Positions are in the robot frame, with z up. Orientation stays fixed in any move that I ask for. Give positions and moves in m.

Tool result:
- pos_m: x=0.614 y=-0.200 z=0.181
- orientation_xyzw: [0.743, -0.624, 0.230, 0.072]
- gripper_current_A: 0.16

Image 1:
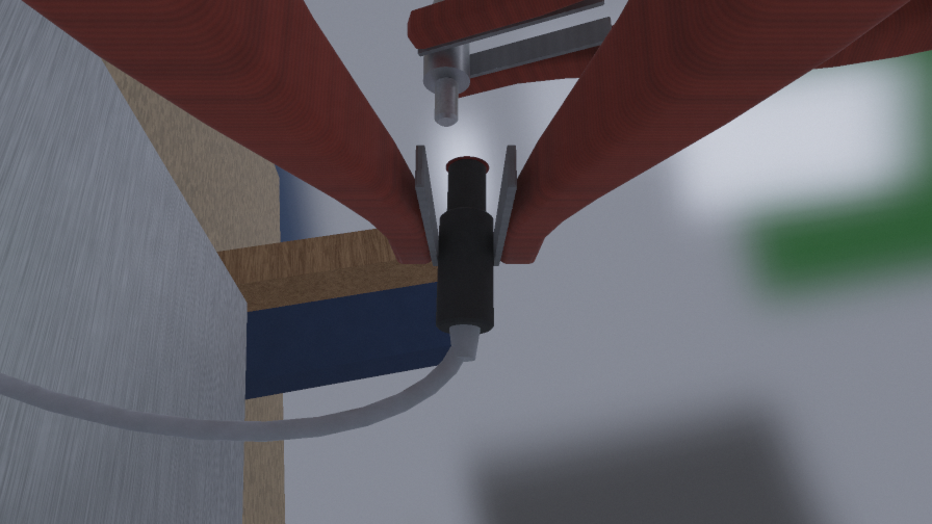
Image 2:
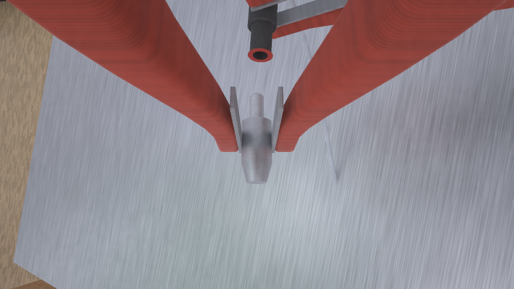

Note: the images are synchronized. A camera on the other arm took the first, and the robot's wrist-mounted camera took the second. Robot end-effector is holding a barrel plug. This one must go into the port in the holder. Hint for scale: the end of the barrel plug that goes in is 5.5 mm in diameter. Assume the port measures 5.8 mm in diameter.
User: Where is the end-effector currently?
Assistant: x=0.614 y=-0.200 z=0.181

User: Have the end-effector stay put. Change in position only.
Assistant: x=0.000 y=0.000 z=0.000
